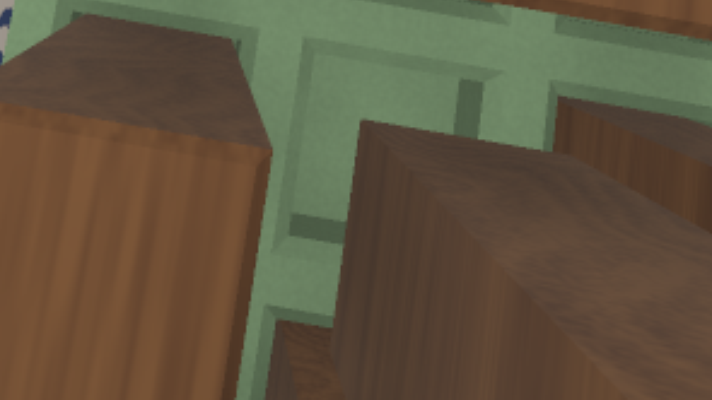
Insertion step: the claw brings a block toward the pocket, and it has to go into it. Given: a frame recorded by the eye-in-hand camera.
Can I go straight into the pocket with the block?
Not yet. Move the block 1.7 mm up in the image. Then slide it straight in.
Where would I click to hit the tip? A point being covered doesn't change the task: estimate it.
[450, 247]
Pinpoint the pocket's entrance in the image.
[391, 160]
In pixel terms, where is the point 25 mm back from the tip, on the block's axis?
[543, 357]
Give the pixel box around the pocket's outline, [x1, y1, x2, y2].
[289, 54, 488, 271]
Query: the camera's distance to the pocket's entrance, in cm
13.2 cm
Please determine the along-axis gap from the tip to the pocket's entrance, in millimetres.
28.8 mm
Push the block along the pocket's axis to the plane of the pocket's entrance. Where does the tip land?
[390, 176]
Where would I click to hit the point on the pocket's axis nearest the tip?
[451, 227]
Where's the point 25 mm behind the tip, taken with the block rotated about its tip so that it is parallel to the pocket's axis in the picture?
[543, 357]
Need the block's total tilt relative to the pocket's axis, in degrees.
0°
